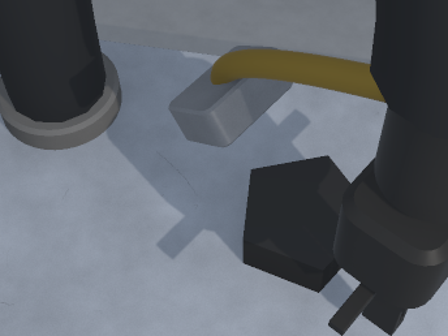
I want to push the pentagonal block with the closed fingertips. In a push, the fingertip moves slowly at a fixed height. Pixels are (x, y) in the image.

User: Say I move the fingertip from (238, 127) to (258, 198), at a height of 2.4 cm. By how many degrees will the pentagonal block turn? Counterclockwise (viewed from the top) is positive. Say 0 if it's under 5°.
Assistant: 23

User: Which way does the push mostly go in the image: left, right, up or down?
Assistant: down
